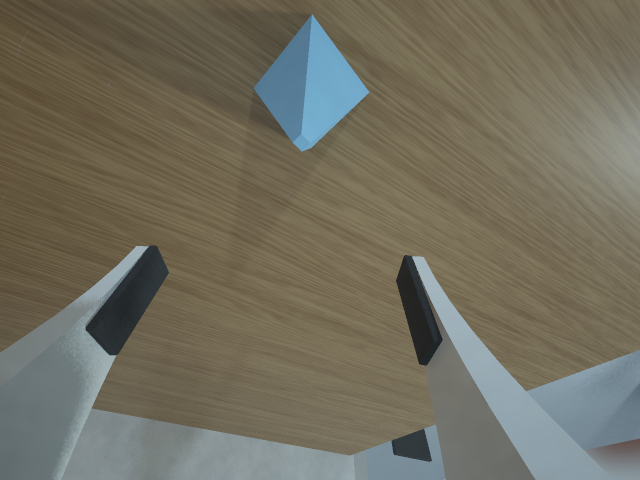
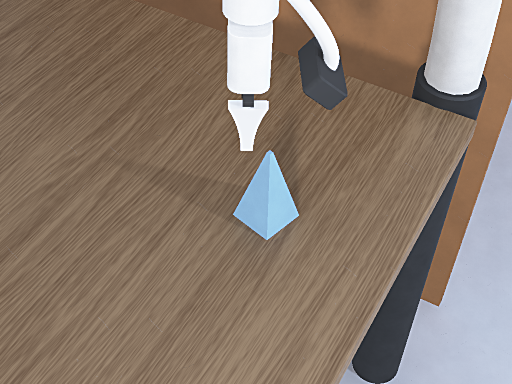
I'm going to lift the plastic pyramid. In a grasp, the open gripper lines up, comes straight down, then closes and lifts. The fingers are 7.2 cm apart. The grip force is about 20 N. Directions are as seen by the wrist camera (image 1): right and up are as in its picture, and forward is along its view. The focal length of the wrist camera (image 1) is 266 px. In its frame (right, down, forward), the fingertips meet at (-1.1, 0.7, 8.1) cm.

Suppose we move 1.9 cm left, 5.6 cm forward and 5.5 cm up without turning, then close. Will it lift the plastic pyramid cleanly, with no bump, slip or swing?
No

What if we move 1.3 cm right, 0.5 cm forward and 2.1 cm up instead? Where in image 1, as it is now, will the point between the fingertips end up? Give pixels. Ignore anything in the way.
(323, 197)

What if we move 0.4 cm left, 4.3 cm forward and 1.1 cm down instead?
(286, 279)

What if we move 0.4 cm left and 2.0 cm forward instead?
(280, 258)

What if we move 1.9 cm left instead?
(220, 263)
